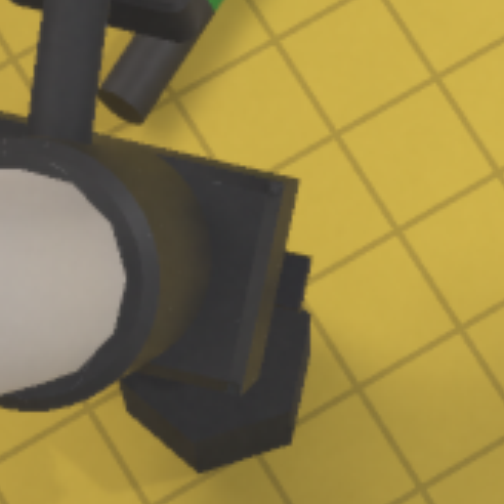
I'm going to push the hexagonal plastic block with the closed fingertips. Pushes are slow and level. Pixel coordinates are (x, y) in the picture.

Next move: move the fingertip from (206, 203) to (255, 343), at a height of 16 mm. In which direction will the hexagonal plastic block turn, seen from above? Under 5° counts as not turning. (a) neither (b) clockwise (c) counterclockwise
b
